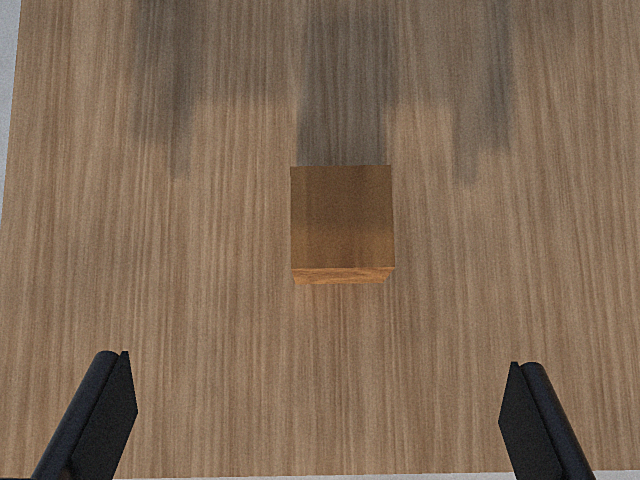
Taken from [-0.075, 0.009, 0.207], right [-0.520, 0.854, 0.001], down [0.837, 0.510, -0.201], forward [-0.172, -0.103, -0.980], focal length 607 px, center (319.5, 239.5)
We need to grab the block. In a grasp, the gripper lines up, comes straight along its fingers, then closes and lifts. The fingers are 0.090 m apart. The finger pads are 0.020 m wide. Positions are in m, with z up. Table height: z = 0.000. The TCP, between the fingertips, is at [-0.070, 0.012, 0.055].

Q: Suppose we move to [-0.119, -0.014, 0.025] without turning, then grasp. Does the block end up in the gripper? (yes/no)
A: yes

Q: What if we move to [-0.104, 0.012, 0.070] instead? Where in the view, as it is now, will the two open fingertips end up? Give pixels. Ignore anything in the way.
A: [197, 256] and [591, 266]

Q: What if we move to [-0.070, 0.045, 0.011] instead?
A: [266, 436] and [558, 444]
